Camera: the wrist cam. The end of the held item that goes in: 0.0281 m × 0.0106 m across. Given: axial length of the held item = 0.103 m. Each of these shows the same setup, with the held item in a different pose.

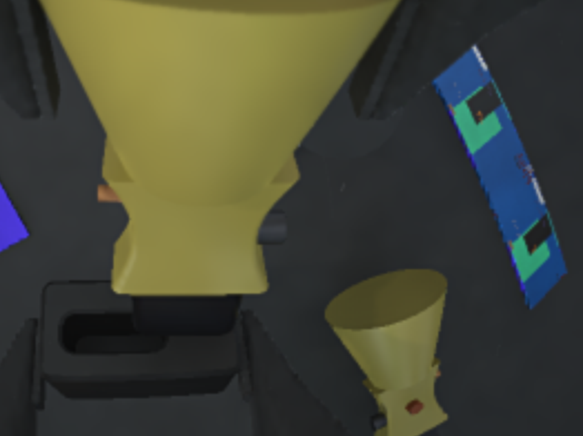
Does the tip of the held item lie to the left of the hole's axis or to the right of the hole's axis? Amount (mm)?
19.9 mm right

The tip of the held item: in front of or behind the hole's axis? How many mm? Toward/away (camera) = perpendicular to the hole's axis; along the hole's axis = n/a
1.2 mm behind

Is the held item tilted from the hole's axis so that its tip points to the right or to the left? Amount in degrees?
2 deg left

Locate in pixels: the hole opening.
(113, 331)

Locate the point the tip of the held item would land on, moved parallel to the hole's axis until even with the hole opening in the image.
(183, 321)

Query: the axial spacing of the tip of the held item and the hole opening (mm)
1.5

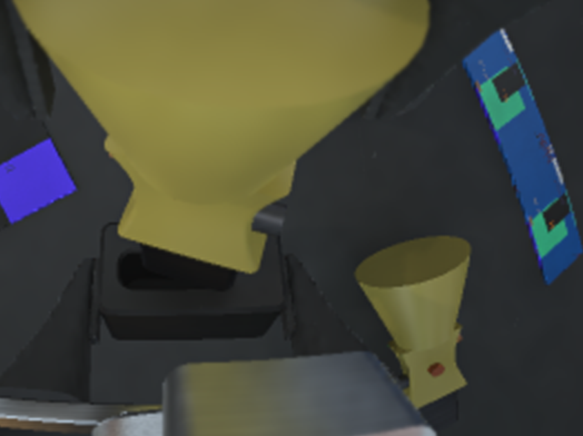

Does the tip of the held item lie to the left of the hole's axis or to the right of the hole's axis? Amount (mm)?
6.1 mm right

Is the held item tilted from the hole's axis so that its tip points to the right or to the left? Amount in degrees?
1 deg left

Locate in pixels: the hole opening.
(168, 268)

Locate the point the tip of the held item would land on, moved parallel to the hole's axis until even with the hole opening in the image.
(189, 268)

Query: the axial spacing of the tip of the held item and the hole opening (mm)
1.6

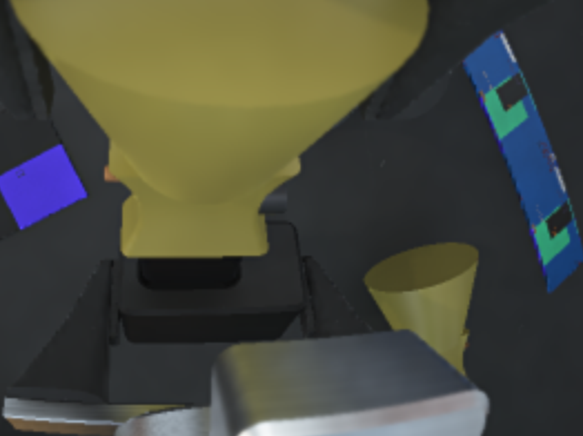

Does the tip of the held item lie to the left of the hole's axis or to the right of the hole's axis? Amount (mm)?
0.0 mm

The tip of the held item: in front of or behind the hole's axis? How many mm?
0.0 mm

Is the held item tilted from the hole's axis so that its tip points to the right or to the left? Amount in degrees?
0 deg

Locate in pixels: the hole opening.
(189, 268)

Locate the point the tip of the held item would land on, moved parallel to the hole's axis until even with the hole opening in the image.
(189, 268)

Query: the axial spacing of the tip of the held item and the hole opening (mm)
1.4

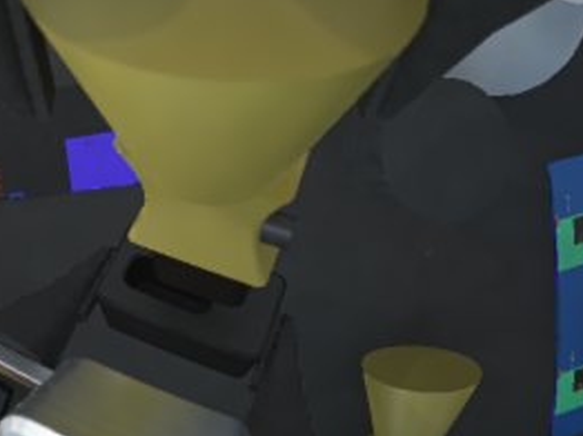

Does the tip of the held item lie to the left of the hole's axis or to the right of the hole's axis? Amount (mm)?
9.5 mm right

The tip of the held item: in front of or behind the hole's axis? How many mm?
2.9 mm in front

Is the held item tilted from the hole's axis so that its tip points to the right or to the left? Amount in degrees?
2 deg right

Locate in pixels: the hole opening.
(170, 282)

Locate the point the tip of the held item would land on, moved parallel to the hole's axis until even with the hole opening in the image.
(199, 293)

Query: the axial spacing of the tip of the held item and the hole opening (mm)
11.7

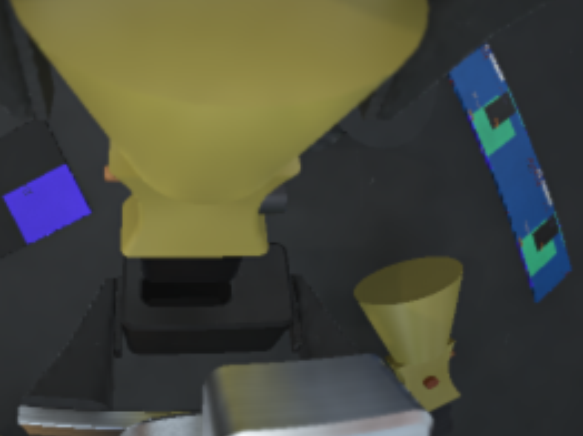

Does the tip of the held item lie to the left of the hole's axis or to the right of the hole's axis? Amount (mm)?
0.0 mm

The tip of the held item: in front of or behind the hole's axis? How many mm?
0.0 mm

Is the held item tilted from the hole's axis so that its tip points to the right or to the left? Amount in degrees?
0 deg

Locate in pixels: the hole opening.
(186, 287)

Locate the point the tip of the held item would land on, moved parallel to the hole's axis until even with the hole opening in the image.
(186, 287)

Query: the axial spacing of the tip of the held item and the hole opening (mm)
17.1

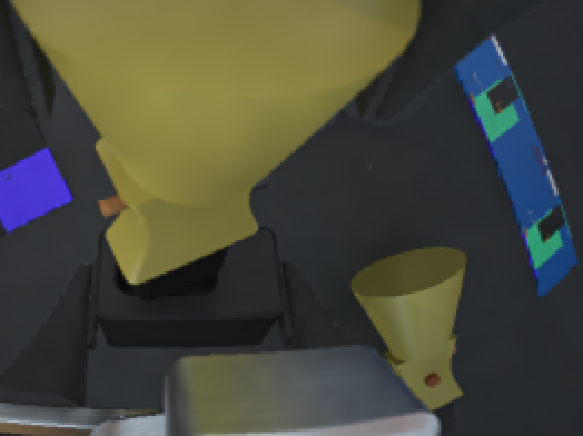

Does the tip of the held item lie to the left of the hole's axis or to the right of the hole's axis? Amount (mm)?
3.2 mm right

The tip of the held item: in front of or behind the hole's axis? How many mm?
0.6 mm in front

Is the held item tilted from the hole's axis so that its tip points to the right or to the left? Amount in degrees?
2 deg left

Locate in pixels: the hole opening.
(166, 274)

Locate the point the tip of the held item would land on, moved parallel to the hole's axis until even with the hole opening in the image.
(176, 276)

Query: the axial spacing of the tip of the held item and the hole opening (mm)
2.8

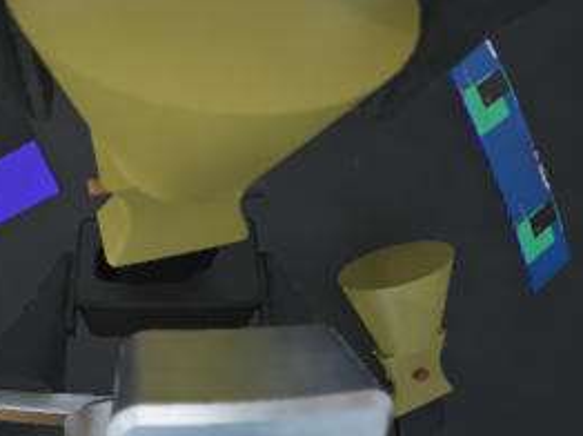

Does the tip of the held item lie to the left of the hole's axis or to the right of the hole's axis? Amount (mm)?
6.3 mm right

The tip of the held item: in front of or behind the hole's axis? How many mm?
1.4 mm in front

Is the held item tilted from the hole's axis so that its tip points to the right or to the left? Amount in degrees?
4 deg left

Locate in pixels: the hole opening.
(144, 262)

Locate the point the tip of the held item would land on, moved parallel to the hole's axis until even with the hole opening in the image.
(165, 265)

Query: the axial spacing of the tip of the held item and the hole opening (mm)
2.0

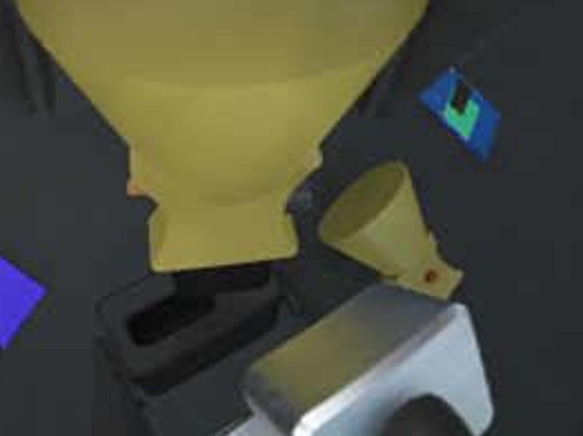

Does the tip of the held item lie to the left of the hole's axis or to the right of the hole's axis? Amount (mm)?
17.4 mm right

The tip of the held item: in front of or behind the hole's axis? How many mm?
1.2 mm behind

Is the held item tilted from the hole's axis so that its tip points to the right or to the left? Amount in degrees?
3 deg left

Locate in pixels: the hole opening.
(170, 312)

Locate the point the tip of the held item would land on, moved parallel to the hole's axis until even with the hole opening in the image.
(222, 297)

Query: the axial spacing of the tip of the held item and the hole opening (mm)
15.8
